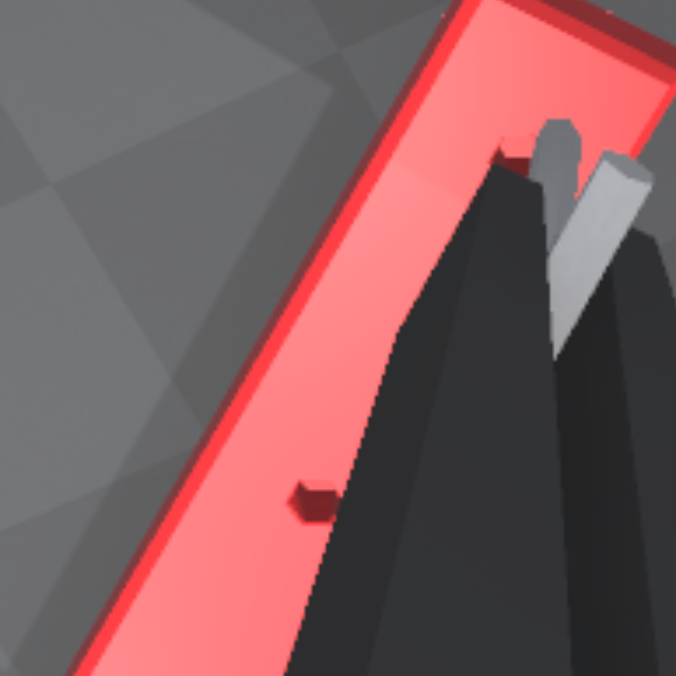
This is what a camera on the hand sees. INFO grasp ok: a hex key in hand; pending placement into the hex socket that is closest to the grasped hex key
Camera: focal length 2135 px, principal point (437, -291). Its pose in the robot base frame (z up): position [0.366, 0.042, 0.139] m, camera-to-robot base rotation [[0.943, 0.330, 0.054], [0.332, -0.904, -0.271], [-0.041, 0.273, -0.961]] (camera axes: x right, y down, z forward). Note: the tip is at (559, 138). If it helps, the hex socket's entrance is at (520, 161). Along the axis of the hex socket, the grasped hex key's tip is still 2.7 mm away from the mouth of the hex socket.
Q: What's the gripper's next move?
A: Tilt the hex key's tail end 4° right and 8° to the far side, pivoting on its tip. Shift the hex key 3 mm left and 3 mm to the far side. Then push it straight in.
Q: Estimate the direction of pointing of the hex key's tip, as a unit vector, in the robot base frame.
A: [0.11, -0.10, -0.99]
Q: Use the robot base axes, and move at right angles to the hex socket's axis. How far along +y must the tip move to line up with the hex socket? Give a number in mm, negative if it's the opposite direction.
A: -4
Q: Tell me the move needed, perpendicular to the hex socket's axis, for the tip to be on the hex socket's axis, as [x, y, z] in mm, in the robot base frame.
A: [-1.4, -3.8, 0.0]
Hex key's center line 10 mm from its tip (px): (551, 192)
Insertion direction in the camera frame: [0.04, -0.27, 0.96]
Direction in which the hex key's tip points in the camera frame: [0.11, -0.14, 0.98]
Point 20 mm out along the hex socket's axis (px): (518, 319)
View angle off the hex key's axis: 20°
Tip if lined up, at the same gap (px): (520, 180)
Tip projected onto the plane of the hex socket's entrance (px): (558, 120)
